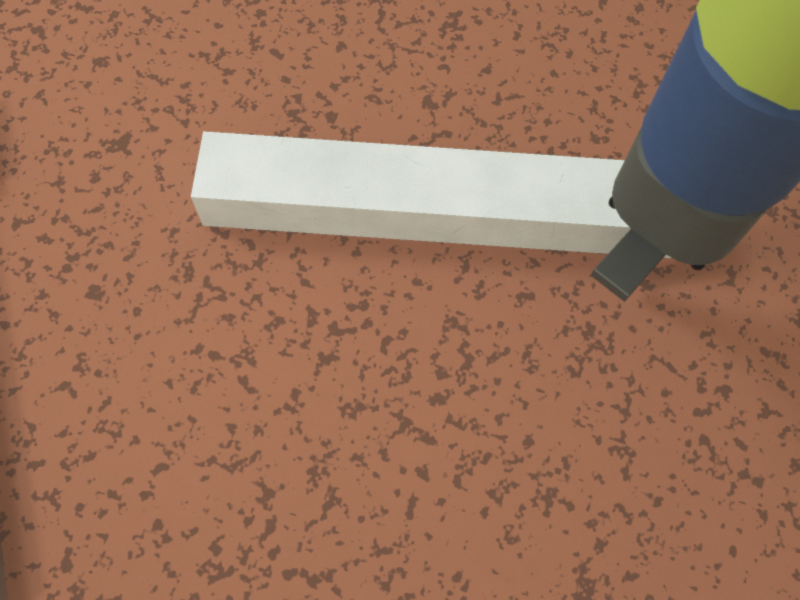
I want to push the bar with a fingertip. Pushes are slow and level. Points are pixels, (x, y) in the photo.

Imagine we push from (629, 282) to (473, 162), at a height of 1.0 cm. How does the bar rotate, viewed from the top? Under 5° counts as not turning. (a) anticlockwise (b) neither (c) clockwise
a
